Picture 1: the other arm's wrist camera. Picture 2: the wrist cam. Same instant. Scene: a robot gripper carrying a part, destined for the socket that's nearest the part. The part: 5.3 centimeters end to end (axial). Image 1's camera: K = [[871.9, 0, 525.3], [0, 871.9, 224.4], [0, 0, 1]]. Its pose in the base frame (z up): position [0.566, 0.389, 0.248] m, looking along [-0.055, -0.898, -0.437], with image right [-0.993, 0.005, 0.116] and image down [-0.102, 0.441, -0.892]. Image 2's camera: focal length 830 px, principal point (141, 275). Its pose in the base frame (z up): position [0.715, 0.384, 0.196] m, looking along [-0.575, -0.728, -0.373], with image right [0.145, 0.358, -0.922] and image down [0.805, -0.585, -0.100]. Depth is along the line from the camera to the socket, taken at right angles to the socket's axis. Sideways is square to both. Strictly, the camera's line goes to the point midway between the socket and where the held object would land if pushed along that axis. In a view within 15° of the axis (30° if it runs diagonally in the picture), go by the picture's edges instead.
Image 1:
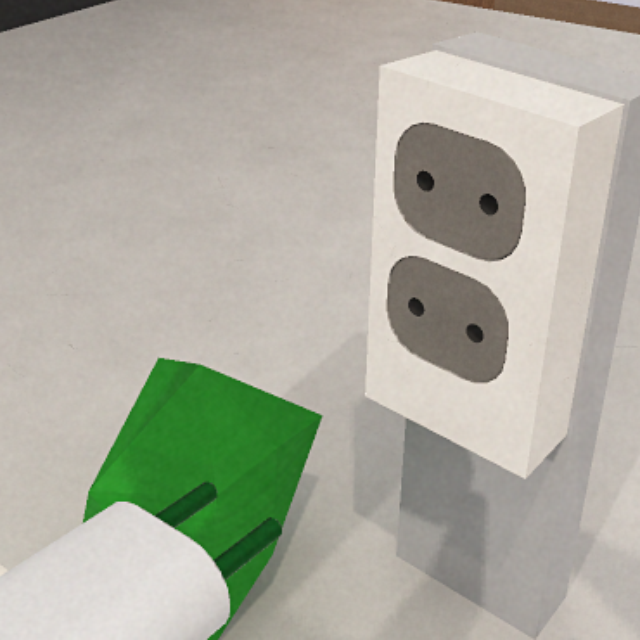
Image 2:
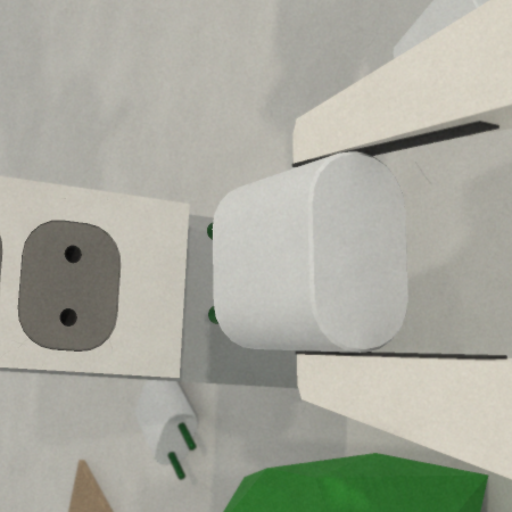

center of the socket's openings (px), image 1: (445, 320)
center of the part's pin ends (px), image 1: (243, 506)
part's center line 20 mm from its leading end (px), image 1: (160, 567)
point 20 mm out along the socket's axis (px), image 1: (396, 353)
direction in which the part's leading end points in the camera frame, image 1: [0.52, -0.32, 0.79]
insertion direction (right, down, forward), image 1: [0.51, -0.32, 0.79]
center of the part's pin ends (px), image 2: (215, 273)
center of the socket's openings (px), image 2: (70, 285)
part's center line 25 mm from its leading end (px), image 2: (272, 264)
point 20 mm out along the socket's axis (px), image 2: (92, 280)
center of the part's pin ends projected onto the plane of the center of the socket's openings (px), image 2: (110, 291)
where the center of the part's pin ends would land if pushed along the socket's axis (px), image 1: (439, 359)

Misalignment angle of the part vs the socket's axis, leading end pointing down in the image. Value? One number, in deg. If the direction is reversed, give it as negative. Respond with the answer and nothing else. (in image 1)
1

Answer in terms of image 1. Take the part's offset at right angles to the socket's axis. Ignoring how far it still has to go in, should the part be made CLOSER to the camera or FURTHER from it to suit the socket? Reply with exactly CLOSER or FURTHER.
CLOSER

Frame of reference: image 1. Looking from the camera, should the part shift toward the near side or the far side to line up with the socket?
Near side

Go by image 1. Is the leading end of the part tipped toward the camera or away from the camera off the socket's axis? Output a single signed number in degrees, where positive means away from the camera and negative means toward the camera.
0

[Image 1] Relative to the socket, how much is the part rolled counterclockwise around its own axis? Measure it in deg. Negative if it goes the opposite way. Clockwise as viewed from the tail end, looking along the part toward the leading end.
5

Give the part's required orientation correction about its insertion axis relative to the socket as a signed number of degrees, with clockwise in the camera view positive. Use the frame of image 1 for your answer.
5°

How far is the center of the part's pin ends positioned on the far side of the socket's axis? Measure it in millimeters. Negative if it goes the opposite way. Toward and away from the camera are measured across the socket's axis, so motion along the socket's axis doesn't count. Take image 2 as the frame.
12.1

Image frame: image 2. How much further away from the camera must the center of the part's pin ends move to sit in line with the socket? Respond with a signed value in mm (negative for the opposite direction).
-12.1
